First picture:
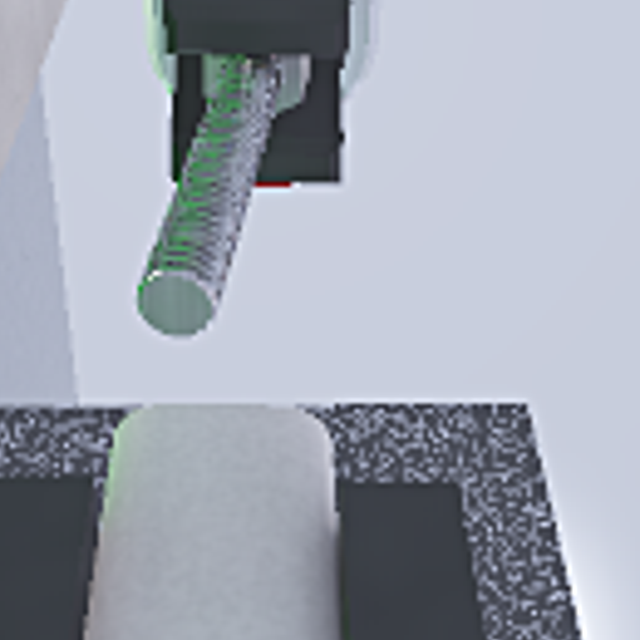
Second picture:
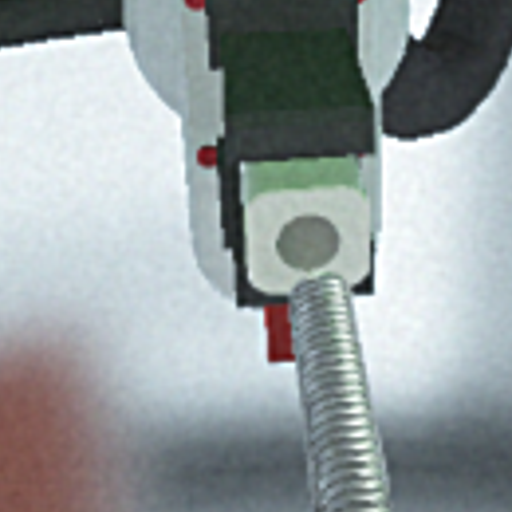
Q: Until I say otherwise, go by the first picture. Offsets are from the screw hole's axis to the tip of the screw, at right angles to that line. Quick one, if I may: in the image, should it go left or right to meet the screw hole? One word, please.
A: right
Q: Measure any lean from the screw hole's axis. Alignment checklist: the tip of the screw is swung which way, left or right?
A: left
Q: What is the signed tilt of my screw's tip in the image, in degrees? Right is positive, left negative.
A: -8.2°
